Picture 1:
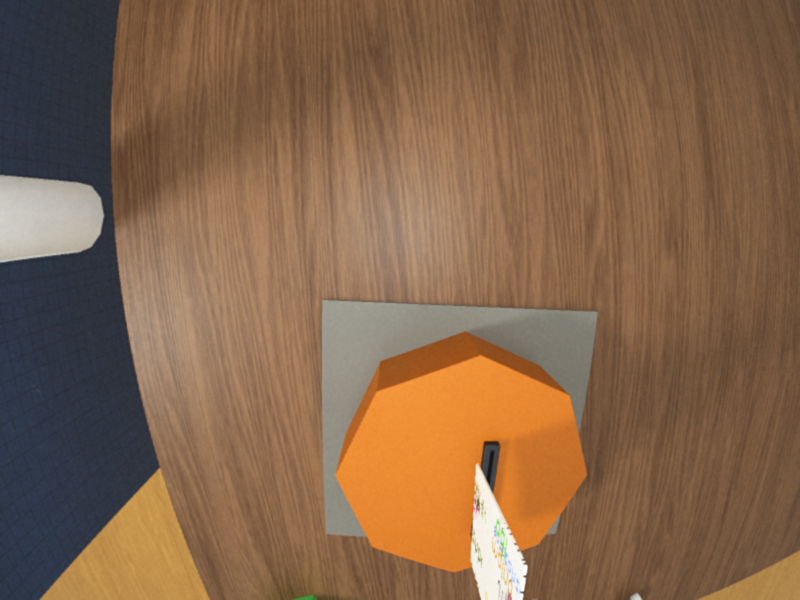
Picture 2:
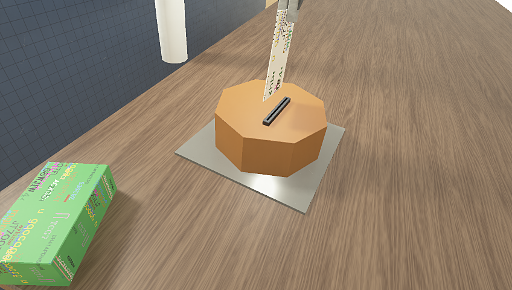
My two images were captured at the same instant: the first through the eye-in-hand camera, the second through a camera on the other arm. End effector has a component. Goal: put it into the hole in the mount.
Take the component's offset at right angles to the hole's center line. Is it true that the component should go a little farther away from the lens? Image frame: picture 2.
No

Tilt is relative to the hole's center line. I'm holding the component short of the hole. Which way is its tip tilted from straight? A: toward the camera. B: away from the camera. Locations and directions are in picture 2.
A

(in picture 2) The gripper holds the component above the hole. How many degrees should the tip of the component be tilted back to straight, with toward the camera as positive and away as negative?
-8.5°

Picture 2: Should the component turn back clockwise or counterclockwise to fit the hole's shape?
clockwise

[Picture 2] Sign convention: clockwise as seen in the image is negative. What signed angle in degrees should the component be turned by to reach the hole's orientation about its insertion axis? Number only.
-2.6

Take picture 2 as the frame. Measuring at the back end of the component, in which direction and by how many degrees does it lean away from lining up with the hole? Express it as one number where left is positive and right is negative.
-2.6°

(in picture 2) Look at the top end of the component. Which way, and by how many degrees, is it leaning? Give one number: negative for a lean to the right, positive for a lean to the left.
-2.6°

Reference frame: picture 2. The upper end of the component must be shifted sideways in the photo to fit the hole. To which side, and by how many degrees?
Left, 2.6°

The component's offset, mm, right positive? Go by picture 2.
-7.7 mm

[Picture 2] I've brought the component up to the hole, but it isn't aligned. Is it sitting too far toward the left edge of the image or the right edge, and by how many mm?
The left edge, 7.7 mm

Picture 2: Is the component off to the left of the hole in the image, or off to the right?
It's off to the left.
